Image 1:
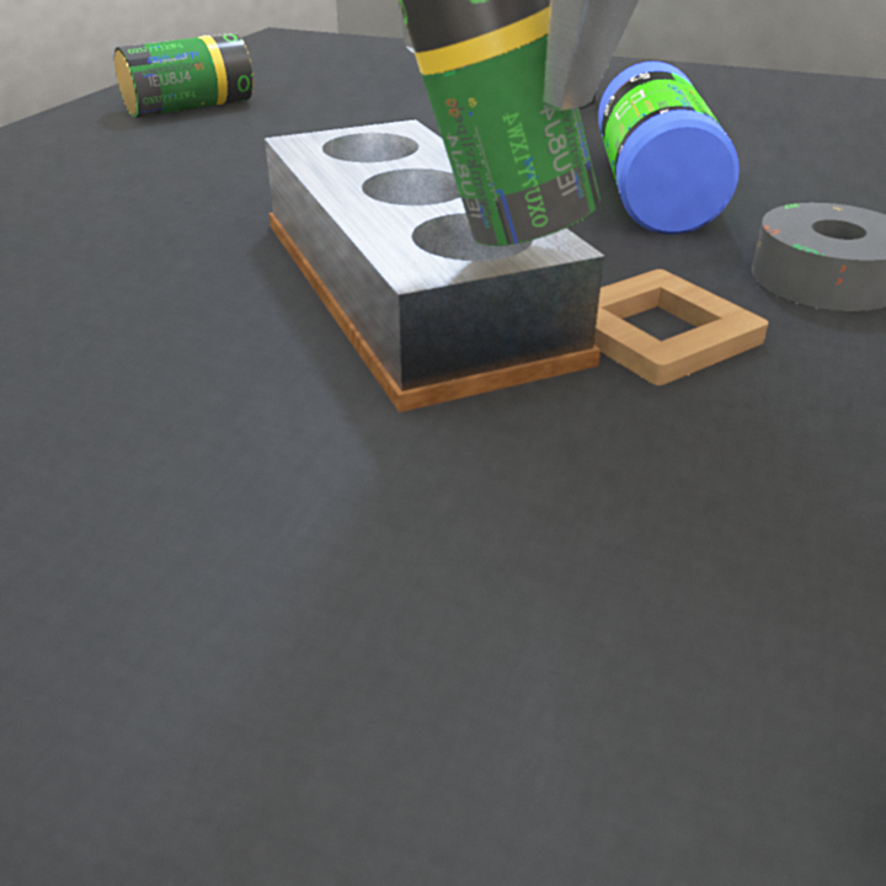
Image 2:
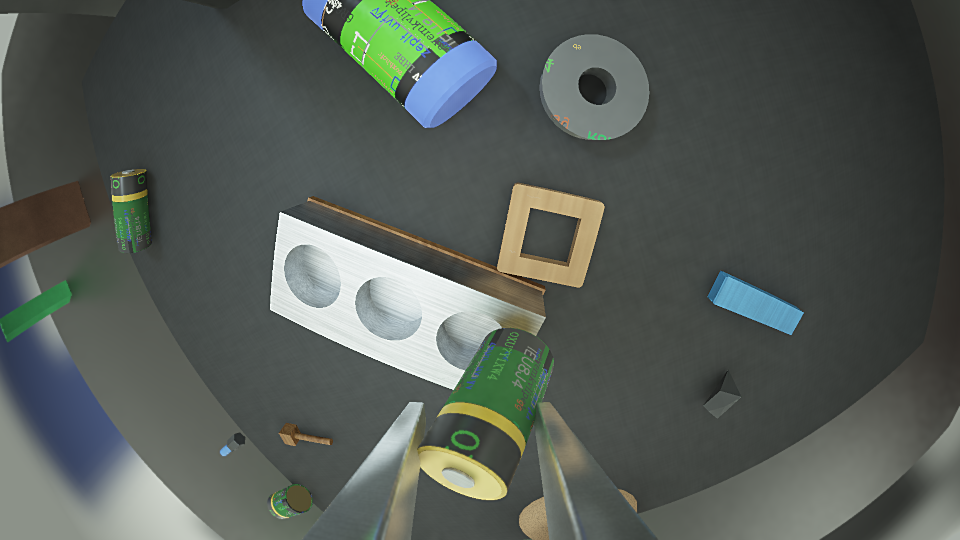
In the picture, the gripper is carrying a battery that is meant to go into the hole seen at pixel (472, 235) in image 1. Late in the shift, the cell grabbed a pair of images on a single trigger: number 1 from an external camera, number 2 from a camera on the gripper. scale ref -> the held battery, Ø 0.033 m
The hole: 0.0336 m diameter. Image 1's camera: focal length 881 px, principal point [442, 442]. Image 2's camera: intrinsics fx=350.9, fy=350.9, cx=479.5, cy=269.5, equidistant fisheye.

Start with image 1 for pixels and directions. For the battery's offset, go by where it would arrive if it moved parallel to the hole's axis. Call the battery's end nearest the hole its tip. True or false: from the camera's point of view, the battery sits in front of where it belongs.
True
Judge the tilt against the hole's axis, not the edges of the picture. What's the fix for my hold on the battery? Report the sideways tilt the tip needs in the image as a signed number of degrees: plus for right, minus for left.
-19°
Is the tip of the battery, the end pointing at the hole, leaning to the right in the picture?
Yes
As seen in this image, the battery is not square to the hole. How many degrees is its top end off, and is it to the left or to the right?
19 degrees, to the left
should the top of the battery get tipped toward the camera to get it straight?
yes
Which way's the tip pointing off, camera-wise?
Toward the camera.
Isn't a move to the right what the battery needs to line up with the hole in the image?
No
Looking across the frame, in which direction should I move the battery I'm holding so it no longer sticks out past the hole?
To the left.
